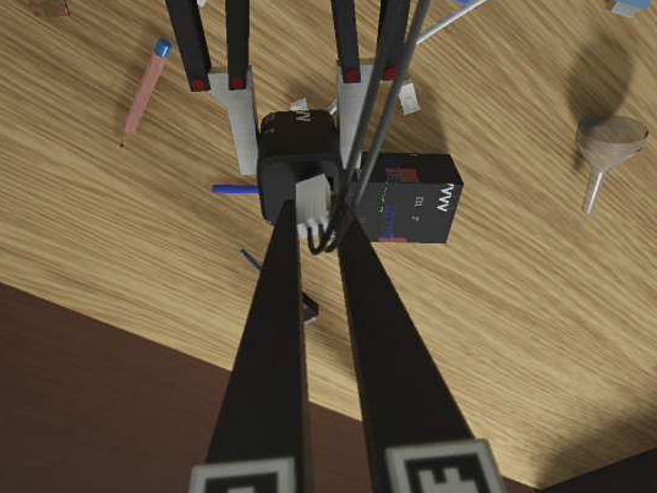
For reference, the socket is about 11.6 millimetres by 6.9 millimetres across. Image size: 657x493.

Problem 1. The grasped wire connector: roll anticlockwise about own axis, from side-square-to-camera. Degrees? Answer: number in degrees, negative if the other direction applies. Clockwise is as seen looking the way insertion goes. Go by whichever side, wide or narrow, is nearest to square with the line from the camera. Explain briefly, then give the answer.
Across its leading end, its midline runs from [299, 188] to [327, 179]
Square to the camera, that would run from [298, 184] to [328, 183]
So it's rolled about 21° anticlockwise
Answer: +21
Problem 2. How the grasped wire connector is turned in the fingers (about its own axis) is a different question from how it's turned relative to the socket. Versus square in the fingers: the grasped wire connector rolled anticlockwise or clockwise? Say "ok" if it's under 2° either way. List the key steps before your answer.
Across its leading end, its midline runs from [299, 188] to [327, 179]
Square in the fingers, that would run from [298, 185] to [328, 183]
So it's rolled about 19° anticlockwise
Answer: anticlockwise
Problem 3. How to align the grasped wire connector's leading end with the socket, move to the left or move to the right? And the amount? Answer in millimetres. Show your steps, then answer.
Leading end at [313, 184], socket at [318, 184]
Gap along the axis ≈ 2.6 mm
Pushed straight in, it lands at [313, 180]
Its miss has a component of 5.4 px to the left
Scale that way ≈ 2.54 px/mm
Offset = 5.4 / 2.54 = 2.1 mm
Answer: right, 2.1 mm
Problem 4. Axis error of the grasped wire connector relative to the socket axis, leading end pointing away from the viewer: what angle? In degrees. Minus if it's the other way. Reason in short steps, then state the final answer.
If it were straight, the grasped wire connector would be seen about 35° from end-on
It's seen about 40° from end-on
Its rear end leans 40 - 35 = 5° away from the viewer, so its leading end points toward the viewer
Answer: -5
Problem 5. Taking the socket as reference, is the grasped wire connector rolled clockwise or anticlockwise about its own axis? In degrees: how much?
anticlockwise, 21°
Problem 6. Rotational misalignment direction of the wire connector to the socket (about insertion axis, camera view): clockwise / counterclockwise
counterclockwise
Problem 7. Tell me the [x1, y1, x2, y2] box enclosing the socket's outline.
[303, 176, 333, 192]
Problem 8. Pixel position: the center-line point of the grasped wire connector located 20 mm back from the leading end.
[314, 220]
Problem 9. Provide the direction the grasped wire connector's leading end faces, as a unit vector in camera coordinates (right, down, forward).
[-0.02, -0.68, 0.73]
